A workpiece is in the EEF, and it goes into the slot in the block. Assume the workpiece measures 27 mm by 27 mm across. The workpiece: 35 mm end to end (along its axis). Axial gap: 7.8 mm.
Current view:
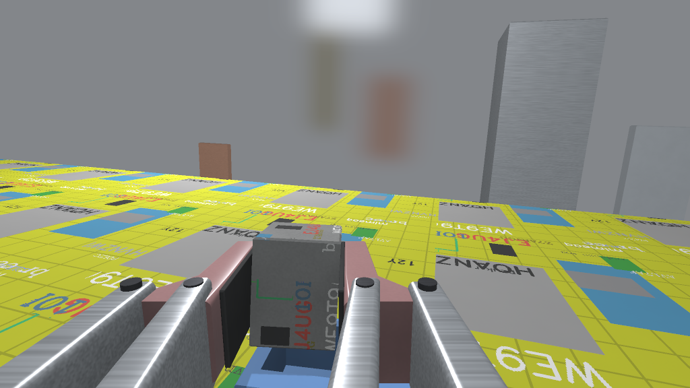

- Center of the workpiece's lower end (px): (298, 328)
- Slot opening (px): (312, 346)
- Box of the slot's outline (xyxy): [260, 320, 354, 379]
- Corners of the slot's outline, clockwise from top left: (286, 320), (354, 328), (345, 379), (260, 369)
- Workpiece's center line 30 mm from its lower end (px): (302, 245)
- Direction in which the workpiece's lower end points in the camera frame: [-0.06, 0.99, 0.09]
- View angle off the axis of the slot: 54°
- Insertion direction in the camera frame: [-0.04, 0.98, 0.19]
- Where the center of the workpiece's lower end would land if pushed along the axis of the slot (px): (297, 348)

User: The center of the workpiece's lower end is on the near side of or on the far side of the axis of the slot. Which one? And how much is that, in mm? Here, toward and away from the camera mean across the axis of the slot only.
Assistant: Near side, 0.5 mm

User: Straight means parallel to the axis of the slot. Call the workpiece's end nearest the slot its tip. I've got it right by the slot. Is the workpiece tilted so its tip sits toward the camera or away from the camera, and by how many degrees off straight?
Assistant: Tip toward the camera, 6°

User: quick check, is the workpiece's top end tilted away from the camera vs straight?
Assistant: yes

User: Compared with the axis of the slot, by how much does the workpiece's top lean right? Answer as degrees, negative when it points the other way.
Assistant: 2

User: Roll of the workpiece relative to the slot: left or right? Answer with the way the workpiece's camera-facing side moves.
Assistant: Right

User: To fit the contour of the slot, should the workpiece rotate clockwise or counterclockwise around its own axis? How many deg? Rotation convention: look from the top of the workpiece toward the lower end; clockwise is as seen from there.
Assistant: Clockwise, 7°

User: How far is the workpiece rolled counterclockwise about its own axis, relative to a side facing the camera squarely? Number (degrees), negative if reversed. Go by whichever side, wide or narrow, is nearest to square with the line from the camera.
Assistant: -7
